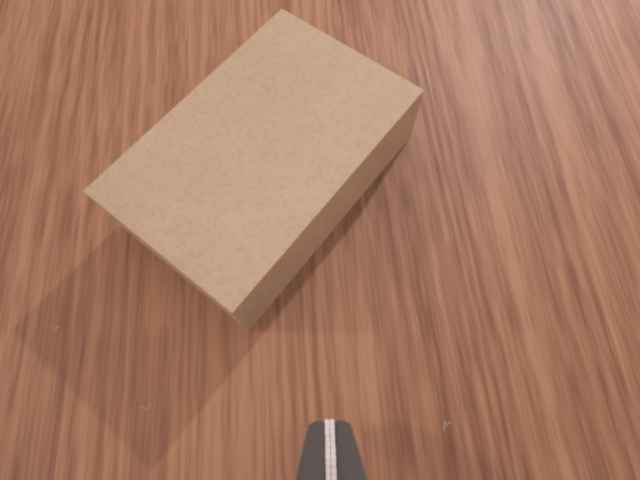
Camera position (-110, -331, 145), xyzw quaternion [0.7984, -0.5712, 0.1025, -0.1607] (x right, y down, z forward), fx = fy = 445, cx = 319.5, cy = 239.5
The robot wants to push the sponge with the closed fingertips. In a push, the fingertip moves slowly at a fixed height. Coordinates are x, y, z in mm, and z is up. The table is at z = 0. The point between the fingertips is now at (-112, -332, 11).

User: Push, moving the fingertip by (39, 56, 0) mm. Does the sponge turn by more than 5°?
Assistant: Yes.

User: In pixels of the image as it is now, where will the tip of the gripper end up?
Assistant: (203, 245)

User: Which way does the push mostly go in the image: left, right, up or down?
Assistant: up

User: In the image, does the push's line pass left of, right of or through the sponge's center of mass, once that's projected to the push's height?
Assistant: Left of it

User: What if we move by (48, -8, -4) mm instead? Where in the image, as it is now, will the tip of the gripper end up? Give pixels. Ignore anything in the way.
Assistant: (399, 282)

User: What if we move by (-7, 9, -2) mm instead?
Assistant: (291, 443)

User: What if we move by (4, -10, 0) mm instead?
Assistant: (367, 427)
